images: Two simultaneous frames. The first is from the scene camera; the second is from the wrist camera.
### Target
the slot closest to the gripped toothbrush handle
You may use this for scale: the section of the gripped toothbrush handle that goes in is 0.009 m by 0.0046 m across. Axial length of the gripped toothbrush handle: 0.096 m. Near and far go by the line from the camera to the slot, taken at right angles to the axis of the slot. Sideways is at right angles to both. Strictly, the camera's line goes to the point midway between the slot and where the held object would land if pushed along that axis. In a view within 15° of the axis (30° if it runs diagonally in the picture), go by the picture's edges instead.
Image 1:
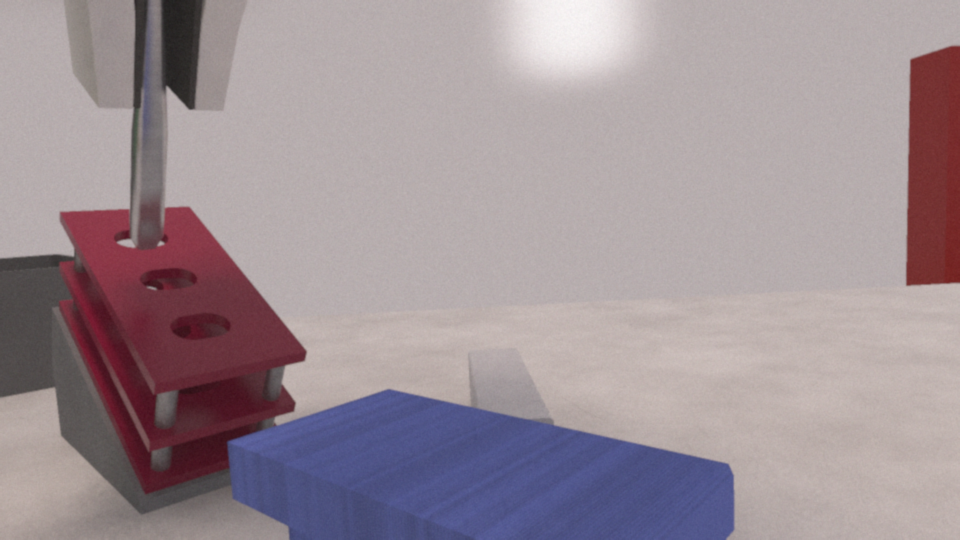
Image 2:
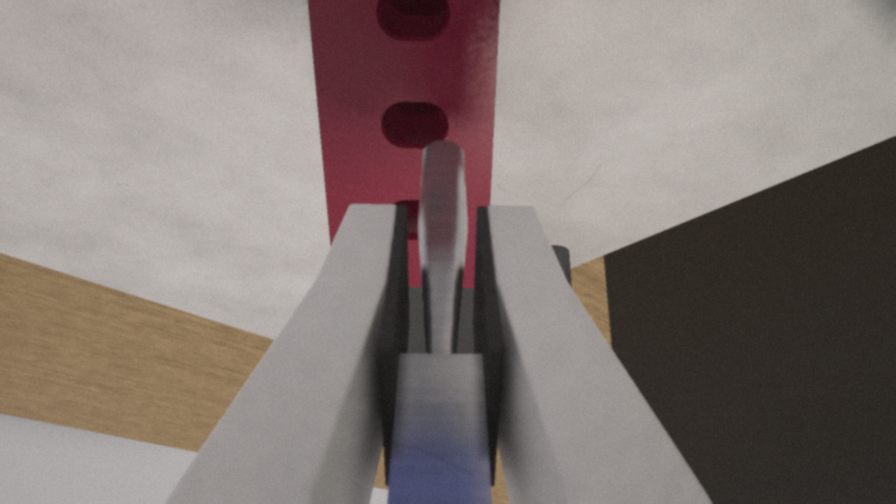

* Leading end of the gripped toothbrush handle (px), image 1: (146, 247)
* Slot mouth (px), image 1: (169, 278)
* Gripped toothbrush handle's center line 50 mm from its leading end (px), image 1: (151, 76)
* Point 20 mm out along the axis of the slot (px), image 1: (174, 220)
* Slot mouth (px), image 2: (414, 125)
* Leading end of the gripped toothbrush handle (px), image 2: (443, 146)
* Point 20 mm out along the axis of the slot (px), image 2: (408, 161)
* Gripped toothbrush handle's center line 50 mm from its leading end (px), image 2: (442, 275)
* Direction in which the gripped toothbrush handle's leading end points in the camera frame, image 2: [0.00, -0.54, 0.84]
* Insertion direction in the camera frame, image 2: [0.03, -0.53, 0.85]
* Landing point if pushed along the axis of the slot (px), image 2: (445, 126)
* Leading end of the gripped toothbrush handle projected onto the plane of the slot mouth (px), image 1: (143, 281)
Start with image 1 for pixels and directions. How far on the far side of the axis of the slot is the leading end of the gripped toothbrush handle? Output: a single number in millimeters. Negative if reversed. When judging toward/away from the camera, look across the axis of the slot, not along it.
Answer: -2.5
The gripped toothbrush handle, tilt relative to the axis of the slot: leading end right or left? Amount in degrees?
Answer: Right, 2°
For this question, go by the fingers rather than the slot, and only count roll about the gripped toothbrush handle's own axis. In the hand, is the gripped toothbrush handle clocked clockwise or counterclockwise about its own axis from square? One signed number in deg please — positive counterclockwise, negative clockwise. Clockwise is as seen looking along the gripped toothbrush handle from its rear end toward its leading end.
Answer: 0
